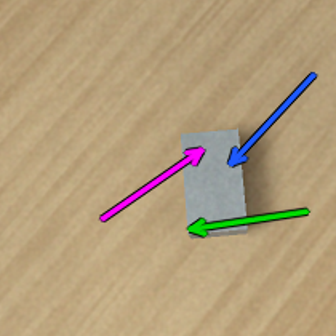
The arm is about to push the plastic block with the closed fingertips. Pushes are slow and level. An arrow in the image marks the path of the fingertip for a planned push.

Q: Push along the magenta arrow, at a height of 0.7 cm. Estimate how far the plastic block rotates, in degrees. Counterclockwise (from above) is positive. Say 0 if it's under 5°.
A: -33

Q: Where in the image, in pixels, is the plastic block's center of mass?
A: [214, 184]

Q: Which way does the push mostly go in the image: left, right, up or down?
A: right
